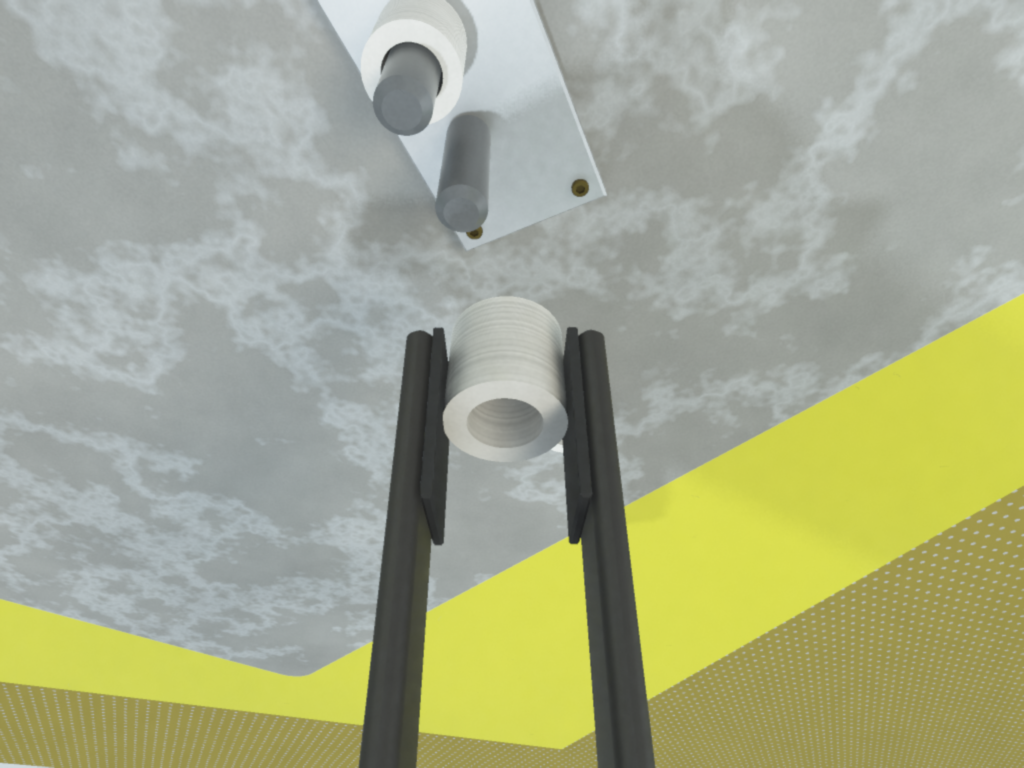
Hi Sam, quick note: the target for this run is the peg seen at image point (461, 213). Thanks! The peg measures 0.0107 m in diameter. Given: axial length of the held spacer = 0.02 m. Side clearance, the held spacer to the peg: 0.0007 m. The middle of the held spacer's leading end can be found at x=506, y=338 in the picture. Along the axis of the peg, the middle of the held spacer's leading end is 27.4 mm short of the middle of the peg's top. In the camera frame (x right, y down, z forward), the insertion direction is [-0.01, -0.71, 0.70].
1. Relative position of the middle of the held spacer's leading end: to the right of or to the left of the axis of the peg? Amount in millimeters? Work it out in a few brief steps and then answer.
Leading end at x=506, y=338, peg at x=461, y=213
Gap along the axis ≈ 27.4 mm
Pushed straight on, it lands at x=506, y=252
Its miss has a component of 46.9 px right
Scale that way ≈ 4.91 px/mm
Offset = 46.9 / 4.91 = 9.6 mm
Answer: right, 9.6 mm
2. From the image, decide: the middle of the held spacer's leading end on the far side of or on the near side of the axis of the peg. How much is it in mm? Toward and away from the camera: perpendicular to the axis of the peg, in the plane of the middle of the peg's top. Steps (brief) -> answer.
Leading end at x=506, y=338, peg at x=461, y=213
Gap along the axis ≈ 27.4 mm
Pushed straight on, it lands at x=506, y=252
Its miss has a component of 35.7 px to the far side
Scale that way ≈ 4.28 px/mm
Offset = 35.7 / 4.28 = 8.3 mm
Answer: far side, 8.3 mm
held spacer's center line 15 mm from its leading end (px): x=505, y=401
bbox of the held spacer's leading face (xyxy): [452, 295, 561, 377]
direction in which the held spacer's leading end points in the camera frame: [0.01, -0.72, 0.69]
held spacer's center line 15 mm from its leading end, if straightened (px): x=506, y=400
